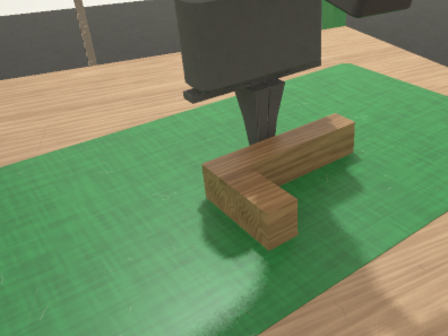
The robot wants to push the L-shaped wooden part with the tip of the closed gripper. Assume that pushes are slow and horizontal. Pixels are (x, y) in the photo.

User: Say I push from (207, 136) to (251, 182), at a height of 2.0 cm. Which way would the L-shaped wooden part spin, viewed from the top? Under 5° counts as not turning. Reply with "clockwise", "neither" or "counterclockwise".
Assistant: counterclockwise
